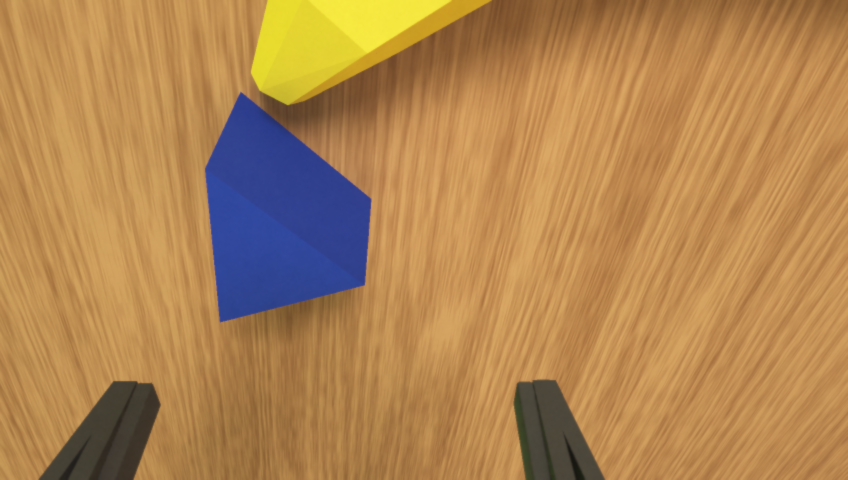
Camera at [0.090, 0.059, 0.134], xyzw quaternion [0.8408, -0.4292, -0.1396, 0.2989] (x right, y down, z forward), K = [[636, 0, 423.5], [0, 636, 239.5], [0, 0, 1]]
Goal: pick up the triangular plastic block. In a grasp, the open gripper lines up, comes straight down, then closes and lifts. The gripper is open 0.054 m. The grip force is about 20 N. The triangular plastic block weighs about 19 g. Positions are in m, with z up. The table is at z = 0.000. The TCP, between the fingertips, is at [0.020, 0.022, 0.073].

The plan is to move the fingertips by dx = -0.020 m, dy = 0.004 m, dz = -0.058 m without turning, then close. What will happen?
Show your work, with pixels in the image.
Open fingertips: [181, 230] and [411, 231]
Their height above the table: 0.015 m
Way in: clear.
The fingers overlap it by 0.018 m from their tips.
Width at the pads: 0.031 m
Once gripped, the pads press on it head-on.
Weight: about 19 g
Center of mass: [277, 217], 0.009 m horizontally from the middle of where it's gripped
The pads can hold that.
Answer: It's held firmly, and lifts cleanly.

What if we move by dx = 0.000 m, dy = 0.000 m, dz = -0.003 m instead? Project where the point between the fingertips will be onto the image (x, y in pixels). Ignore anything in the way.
[339, 377]

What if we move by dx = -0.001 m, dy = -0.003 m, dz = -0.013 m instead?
[355, 338]
